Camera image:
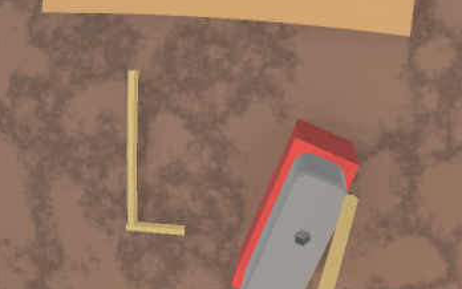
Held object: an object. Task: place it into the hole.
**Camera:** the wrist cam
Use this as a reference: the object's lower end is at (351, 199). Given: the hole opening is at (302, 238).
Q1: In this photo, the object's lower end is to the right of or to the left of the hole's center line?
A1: right

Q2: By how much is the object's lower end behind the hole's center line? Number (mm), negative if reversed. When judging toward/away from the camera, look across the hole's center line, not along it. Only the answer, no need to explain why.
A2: -16

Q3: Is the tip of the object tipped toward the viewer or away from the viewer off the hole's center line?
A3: toward

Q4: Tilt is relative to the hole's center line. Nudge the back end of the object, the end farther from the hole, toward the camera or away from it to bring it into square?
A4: Toward the camera

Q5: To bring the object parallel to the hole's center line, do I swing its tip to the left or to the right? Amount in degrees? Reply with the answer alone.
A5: left, 15.9 degrees

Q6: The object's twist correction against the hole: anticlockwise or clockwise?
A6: The twist correction is anticlockwise.
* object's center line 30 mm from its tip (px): (331, 269)
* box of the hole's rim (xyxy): [294, 230, 309, 245]
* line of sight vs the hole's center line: 21.7 degrees
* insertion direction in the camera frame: [-0.03, -0.35, 0.94]
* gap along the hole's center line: 9 mm
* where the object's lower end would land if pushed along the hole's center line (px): (349, 191)
